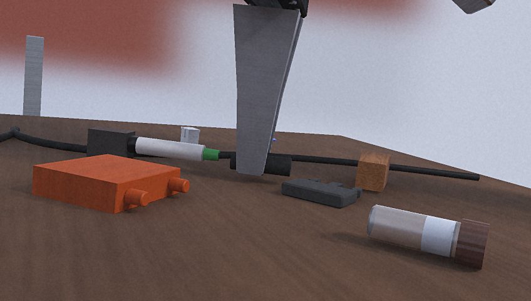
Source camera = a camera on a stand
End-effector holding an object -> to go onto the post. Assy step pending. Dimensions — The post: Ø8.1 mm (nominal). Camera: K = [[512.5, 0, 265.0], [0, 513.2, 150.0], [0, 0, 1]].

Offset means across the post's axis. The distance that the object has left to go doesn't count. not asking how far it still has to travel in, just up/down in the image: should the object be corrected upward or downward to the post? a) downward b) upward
b
